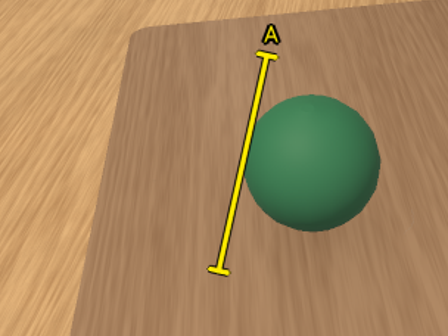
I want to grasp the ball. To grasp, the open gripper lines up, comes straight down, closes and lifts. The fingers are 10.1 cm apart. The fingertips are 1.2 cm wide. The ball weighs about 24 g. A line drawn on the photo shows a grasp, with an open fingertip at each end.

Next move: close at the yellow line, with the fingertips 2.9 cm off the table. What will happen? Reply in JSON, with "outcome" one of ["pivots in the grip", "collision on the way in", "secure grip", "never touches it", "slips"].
{"outcome": "slips"}
